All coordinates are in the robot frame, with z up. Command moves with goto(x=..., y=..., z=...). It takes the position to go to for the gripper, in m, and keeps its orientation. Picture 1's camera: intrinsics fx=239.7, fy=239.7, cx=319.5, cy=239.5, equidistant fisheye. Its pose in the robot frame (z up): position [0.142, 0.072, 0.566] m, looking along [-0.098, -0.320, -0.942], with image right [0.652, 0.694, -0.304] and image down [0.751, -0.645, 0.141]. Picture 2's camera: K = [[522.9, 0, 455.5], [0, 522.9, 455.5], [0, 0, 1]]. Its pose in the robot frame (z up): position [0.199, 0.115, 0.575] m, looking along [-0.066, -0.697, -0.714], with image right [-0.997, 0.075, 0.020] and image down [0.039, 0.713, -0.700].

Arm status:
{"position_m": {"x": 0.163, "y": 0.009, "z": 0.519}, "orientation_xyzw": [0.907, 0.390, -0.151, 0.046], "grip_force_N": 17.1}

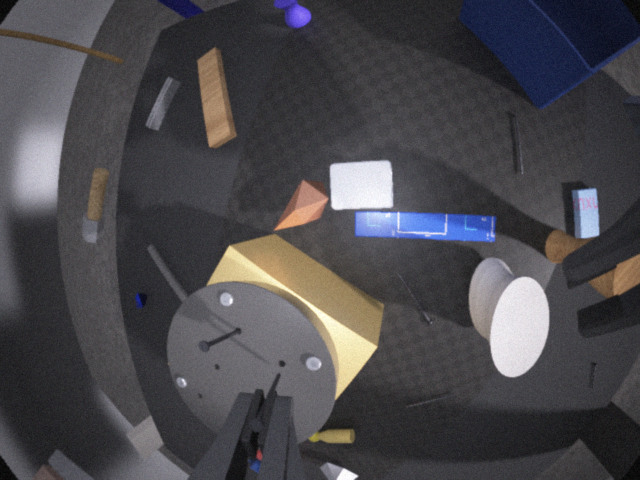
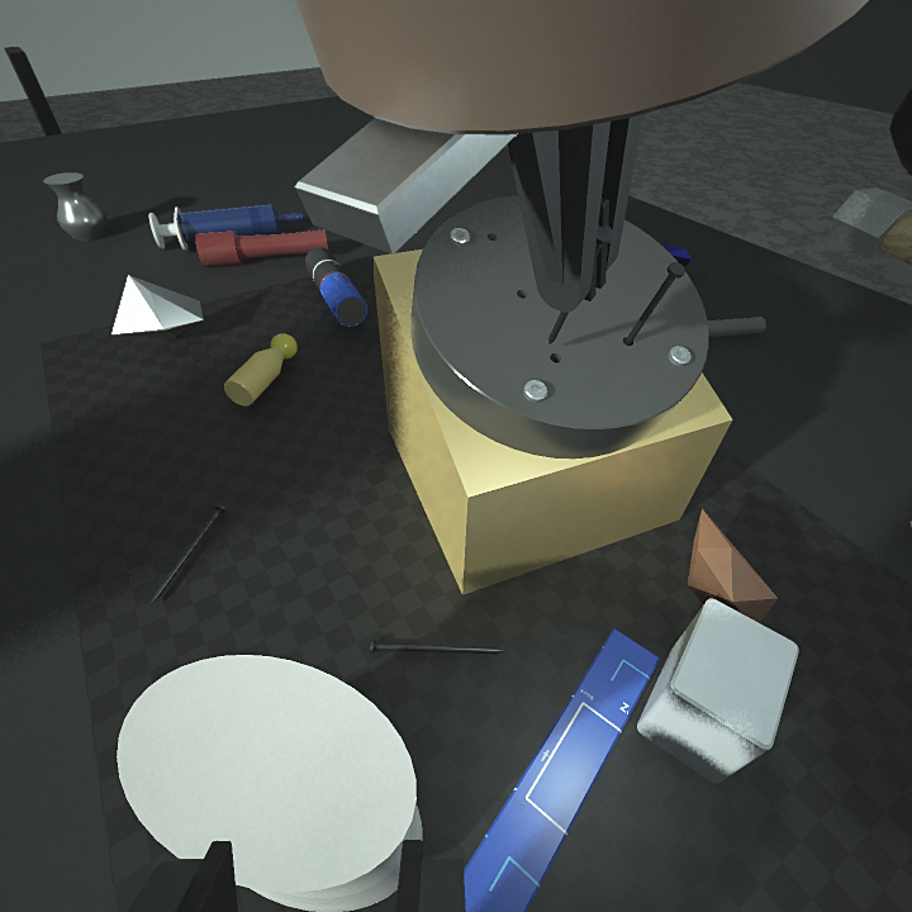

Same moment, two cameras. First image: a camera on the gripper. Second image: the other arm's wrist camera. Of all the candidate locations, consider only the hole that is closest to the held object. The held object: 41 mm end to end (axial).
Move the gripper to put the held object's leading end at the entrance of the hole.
goto(x=0.161, y=0.010, z=0.515)
